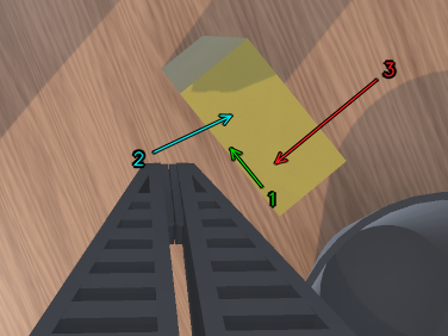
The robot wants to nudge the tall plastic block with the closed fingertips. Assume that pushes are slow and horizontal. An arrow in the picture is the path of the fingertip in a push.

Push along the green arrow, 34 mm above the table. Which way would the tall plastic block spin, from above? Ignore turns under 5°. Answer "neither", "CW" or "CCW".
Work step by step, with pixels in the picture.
The push goes from [261, 186] to [231, 149].
In the picture, it goes mostly up.
The center of mass is at [231, 104]. Projected to the push's height, it's at [223, 98].
The push's line passes left of the center of mass.
Pushing up, left of the center of mass, turns it clockwise.
Answer: CW
